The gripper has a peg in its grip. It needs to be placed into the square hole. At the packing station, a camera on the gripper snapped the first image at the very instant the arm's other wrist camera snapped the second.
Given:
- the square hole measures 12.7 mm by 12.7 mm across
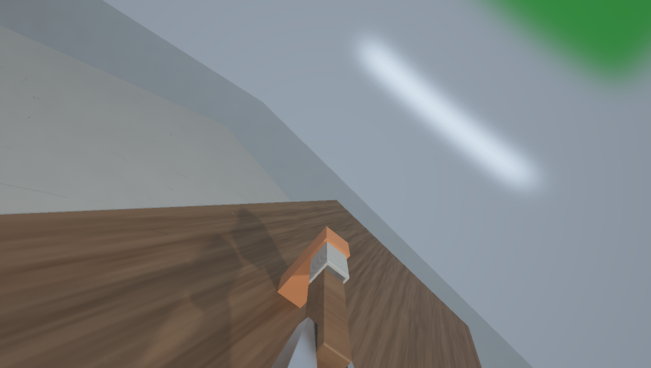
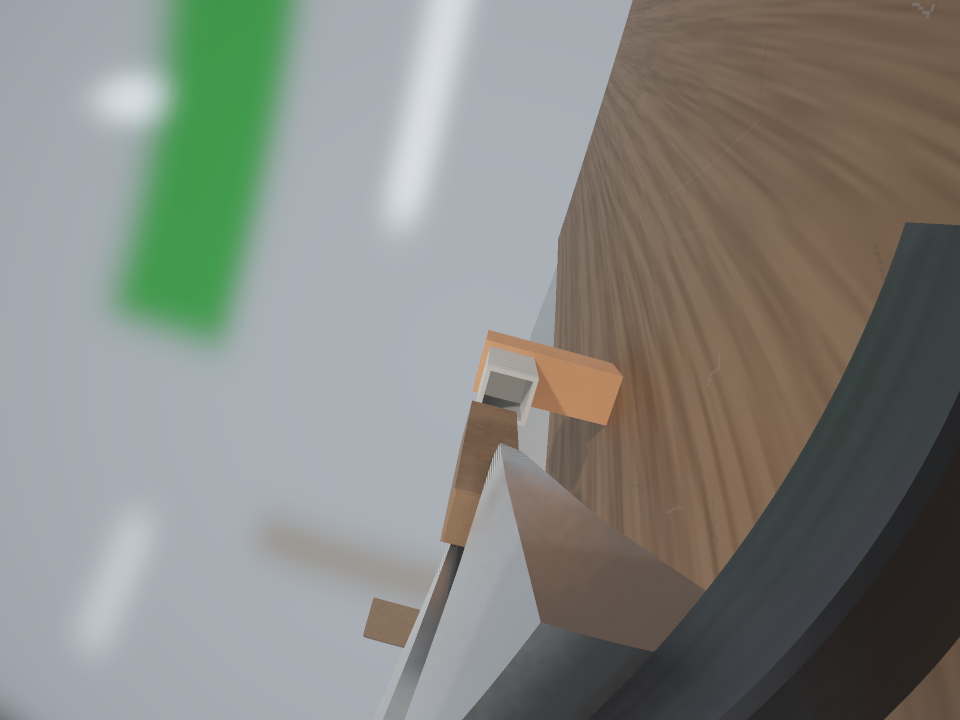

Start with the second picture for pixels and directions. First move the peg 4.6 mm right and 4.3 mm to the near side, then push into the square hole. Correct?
Yes. It's already straight, so go ahead.
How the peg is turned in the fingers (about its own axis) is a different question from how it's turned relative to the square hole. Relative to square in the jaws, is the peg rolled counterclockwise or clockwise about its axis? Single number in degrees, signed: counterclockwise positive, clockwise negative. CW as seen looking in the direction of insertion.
9.5
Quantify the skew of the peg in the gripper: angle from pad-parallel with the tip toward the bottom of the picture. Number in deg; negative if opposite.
0.0
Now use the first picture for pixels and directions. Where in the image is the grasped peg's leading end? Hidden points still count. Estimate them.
(325, 283)
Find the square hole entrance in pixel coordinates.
(329, 279)
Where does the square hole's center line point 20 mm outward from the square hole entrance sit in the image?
(329, 303)
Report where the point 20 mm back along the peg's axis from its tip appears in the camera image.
(326, 310)
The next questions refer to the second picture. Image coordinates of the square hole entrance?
(506, 396)
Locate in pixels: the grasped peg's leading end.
(488, 426)
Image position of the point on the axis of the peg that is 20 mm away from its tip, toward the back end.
(485, 458)
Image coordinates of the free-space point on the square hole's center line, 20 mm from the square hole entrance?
(506, 422)
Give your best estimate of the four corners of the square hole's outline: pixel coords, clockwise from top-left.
(490, 370), (533, 381), (521, 421), (479, 410)
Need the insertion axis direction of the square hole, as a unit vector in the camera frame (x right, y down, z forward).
[0.05, -0.25, 0.97]
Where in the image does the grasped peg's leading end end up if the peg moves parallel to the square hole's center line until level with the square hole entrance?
(490, 409)
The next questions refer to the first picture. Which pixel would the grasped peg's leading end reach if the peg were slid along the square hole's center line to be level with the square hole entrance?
(325, 269)
